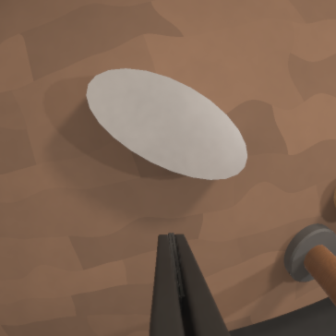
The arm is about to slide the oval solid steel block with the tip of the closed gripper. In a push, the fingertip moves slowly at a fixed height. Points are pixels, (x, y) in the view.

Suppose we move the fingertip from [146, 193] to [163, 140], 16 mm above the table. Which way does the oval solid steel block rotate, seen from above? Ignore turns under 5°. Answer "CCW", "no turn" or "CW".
no turn
